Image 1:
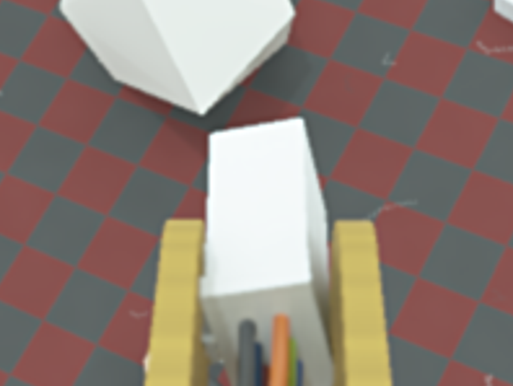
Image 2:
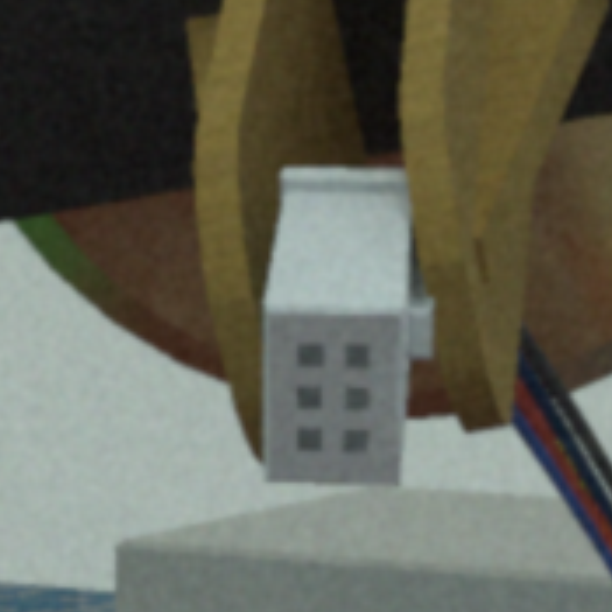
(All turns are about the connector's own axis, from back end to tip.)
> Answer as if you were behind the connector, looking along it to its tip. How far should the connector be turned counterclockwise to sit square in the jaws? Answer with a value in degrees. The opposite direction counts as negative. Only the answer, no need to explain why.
-12
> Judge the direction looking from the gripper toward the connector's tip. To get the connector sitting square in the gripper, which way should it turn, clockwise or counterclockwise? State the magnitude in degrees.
12 degrees clockwise
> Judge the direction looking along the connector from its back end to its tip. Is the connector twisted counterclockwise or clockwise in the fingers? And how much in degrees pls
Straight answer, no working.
12 degrees counterclockwise
